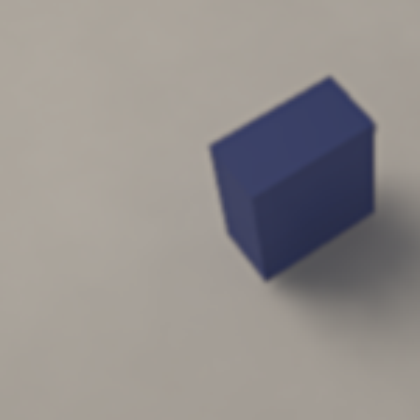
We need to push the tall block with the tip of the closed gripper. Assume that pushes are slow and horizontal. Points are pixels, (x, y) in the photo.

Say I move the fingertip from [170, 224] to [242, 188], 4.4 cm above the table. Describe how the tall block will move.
It slides along with almost no turn.
